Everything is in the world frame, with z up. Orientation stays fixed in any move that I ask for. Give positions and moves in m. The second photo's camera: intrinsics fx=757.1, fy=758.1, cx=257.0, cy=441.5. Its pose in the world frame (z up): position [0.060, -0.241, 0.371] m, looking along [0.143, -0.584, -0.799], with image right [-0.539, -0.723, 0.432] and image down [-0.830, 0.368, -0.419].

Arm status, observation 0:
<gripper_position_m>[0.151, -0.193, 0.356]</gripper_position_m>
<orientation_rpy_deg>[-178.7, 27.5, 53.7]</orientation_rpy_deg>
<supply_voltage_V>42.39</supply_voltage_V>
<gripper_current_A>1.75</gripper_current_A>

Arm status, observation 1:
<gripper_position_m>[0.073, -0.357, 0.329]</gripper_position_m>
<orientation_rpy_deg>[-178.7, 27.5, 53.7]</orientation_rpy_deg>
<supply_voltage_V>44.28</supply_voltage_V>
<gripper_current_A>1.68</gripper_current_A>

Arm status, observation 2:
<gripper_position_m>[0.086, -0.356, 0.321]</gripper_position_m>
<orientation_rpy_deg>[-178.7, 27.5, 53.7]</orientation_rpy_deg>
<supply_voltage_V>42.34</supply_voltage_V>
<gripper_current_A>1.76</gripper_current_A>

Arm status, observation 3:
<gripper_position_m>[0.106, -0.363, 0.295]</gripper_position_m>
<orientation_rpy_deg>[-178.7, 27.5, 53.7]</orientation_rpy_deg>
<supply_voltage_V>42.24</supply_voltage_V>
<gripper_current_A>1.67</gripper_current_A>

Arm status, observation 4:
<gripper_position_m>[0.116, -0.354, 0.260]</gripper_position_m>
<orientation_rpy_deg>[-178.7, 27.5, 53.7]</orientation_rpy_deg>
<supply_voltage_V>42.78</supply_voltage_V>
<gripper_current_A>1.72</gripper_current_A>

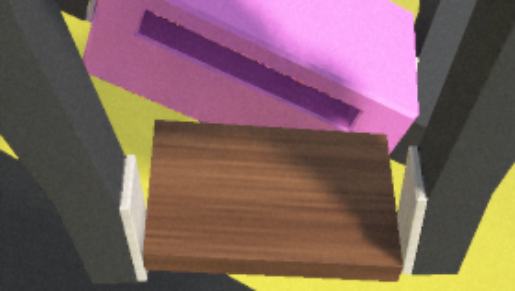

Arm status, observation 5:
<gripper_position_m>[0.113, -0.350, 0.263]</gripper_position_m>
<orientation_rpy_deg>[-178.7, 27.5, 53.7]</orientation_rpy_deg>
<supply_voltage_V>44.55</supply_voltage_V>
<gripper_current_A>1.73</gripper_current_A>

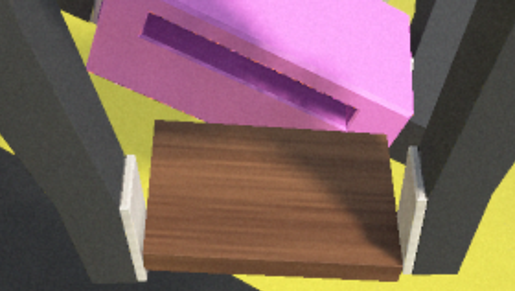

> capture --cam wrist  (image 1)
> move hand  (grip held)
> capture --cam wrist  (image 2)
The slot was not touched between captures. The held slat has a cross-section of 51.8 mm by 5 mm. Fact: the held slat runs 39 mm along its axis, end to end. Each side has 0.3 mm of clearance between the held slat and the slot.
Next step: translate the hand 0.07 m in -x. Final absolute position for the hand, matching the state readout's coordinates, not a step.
[0.043, -0.350, 0.263]
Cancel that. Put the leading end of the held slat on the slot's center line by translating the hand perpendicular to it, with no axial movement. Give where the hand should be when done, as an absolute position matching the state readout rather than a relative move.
[0.117, -0.345, 0.264]
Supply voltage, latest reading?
44.55 V
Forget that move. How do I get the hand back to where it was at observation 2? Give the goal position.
[0.086, -0.356, 0.321]
